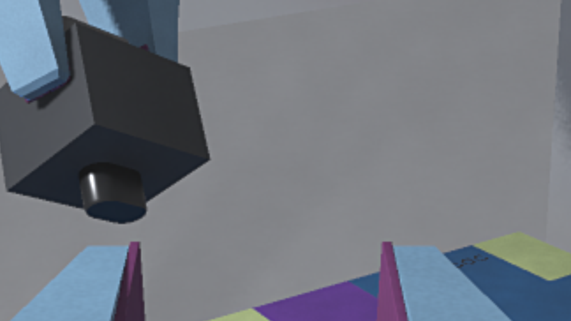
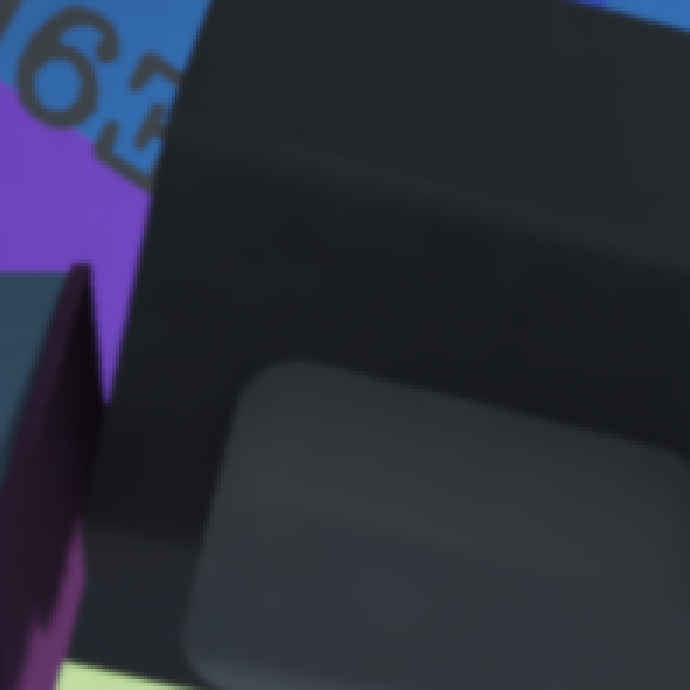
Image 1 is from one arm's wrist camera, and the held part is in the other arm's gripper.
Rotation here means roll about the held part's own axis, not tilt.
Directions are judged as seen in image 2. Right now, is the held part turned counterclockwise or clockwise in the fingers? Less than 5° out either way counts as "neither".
clockwise
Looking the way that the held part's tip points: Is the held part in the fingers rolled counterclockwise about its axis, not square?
no
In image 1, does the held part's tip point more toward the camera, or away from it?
toward
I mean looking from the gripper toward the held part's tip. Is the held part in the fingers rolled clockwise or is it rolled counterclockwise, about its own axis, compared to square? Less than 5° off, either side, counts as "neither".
clockwise
